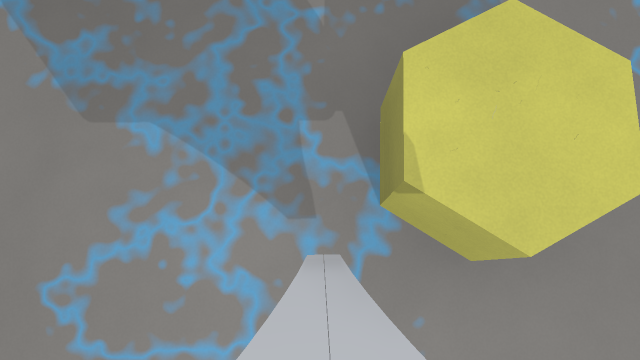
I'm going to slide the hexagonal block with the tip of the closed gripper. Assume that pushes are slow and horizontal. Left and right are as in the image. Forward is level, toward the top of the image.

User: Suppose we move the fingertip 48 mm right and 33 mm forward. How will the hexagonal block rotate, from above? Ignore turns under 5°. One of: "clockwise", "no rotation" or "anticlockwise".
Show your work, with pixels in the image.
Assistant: The push goes from (323, 261) to (467, 159).
In the image, it goes mostly right.
The center of mass is at (490, 141). Projected to the push's height, it's at (482, 147).
The push's line passes through the center of mass.
Pushing right, through the center of mass, slides it with almost no turn.
Answer: no rotation
